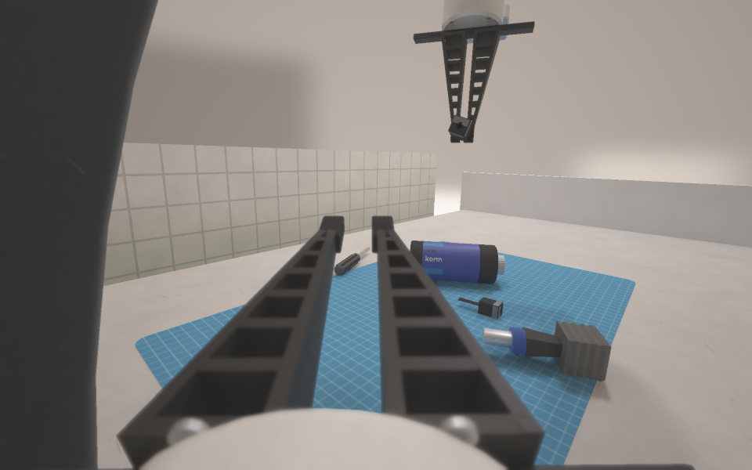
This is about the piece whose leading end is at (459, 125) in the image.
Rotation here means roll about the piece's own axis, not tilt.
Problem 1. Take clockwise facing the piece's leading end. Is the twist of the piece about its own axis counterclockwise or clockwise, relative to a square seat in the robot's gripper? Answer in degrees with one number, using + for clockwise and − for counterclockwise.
19
